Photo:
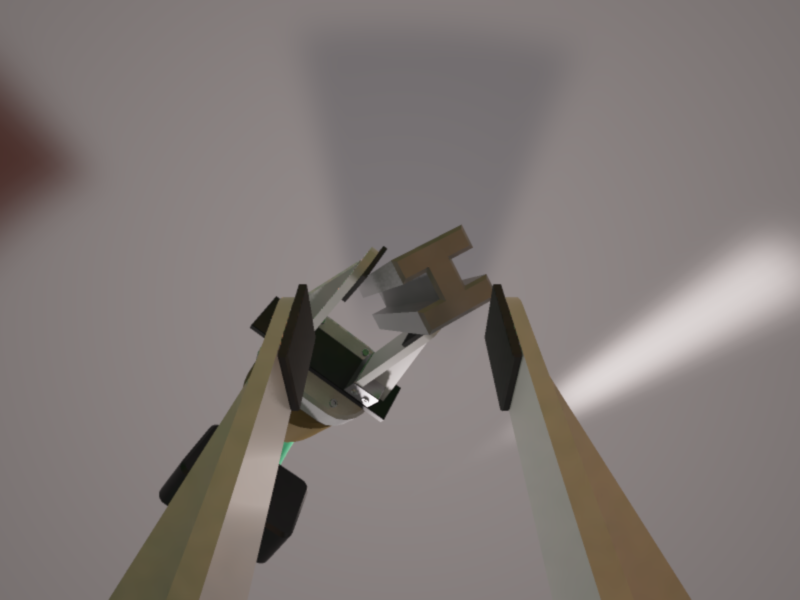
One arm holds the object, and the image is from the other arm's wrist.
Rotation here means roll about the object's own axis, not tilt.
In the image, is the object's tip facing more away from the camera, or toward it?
Toward

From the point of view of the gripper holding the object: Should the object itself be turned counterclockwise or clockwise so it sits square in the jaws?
Clockwise

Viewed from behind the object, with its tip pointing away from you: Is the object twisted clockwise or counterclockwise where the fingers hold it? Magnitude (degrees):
Counterclockwise, 25°
